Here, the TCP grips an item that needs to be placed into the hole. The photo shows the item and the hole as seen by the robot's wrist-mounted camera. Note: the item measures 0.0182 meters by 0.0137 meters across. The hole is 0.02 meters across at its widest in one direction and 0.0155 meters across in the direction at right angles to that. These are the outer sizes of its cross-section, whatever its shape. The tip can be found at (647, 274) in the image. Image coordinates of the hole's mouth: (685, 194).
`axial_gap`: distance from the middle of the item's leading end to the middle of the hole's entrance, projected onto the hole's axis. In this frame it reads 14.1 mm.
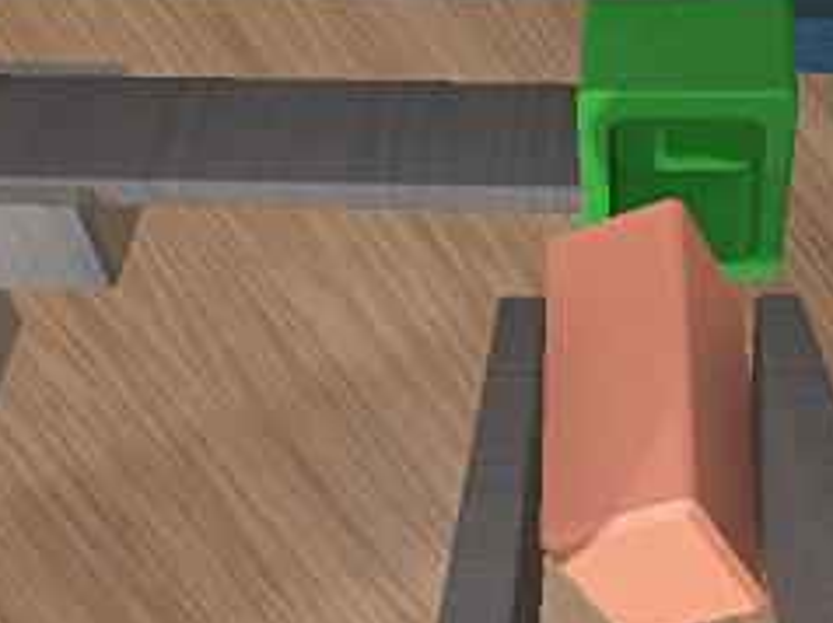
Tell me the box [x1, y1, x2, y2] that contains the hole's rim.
[606, 116, 768, 264]

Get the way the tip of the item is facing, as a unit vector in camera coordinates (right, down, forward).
[-0.01, -0.84, 0.54]

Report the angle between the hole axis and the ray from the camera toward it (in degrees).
43.4 degrees

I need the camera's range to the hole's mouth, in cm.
15.2 cm

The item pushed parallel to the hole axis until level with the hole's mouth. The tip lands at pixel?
(650, 171)

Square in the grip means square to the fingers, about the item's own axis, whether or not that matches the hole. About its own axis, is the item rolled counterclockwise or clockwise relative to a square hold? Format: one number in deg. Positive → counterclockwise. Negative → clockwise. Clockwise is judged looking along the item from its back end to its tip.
24.5

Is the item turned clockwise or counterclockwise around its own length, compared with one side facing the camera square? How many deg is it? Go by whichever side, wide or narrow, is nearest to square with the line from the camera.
counterclockwise, 22.1 degrees

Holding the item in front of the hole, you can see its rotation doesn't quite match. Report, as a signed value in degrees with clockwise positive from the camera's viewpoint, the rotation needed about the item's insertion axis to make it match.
+23.0 degrees

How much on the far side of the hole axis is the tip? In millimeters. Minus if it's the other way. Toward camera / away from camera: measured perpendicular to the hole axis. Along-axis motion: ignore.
-3.1

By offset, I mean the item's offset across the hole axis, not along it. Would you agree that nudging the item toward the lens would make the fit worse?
Yes

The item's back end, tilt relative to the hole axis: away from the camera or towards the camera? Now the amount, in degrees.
away, 1.1 degrees

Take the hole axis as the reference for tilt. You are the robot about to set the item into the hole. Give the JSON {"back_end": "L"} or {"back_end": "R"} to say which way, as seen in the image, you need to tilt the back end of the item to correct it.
{"back_end": "L"}

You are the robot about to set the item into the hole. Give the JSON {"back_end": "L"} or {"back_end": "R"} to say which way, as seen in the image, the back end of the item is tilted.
{"back_end": "R"}
